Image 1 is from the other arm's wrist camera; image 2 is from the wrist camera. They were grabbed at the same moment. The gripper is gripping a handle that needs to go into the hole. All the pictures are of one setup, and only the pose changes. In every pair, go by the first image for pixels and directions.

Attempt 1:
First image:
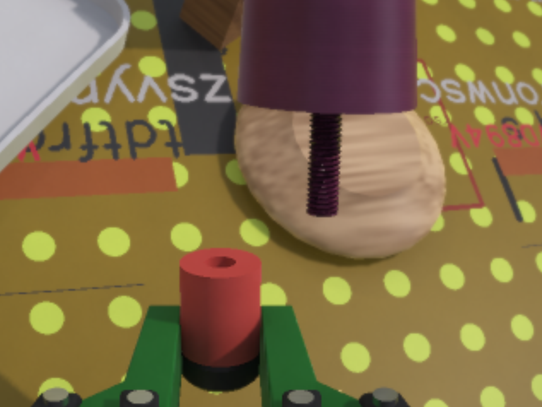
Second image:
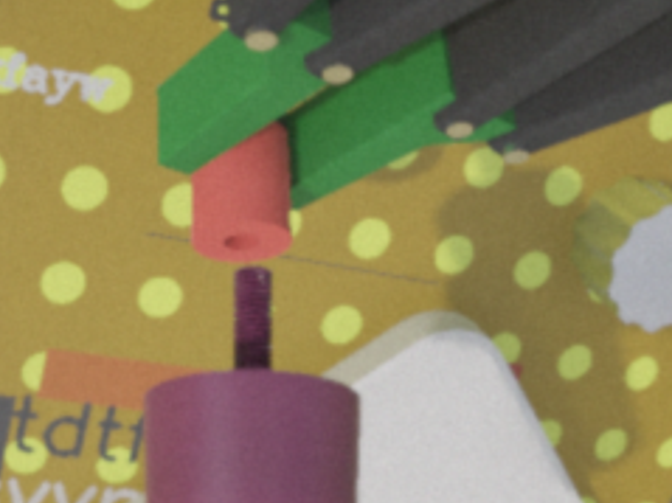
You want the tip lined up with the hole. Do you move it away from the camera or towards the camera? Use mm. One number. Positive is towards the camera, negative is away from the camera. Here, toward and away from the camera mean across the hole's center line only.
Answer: -23

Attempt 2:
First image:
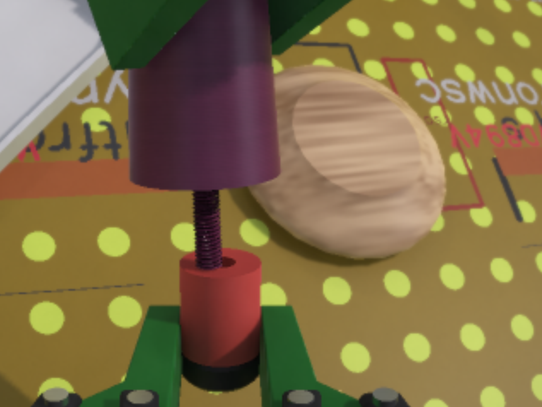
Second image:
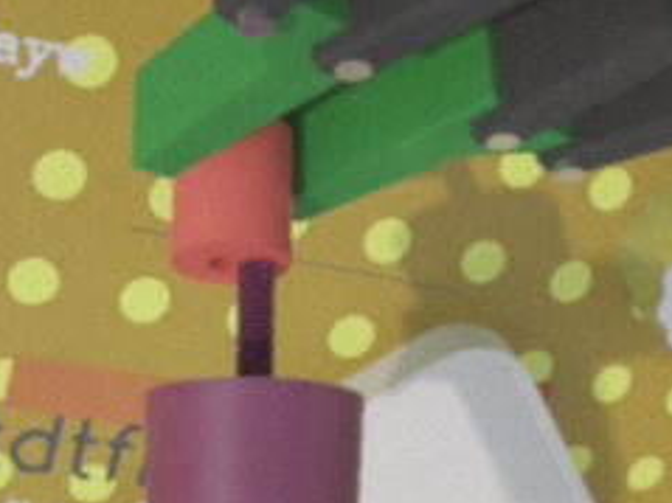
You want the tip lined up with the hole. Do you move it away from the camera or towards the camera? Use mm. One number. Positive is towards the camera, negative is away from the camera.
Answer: -3
